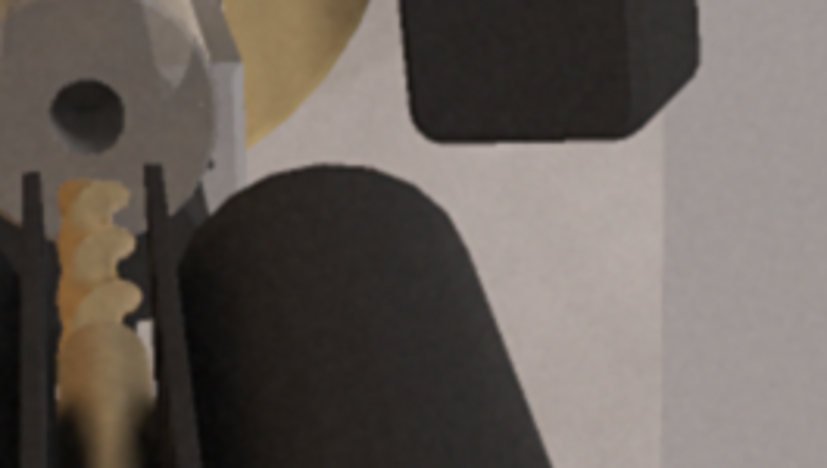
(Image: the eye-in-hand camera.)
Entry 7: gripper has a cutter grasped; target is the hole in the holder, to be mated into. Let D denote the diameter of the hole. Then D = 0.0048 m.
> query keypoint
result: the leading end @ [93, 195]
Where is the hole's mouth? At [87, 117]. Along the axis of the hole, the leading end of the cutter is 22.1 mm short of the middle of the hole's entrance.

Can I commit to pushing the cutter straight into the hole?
Yes. It's lined up and straight, so push it straight in.
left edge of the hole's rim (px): [48, 117]
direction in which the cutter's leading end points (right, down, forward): [0.03, -0.35, 0.94]
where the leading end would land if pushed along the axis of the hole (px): [88, 110]
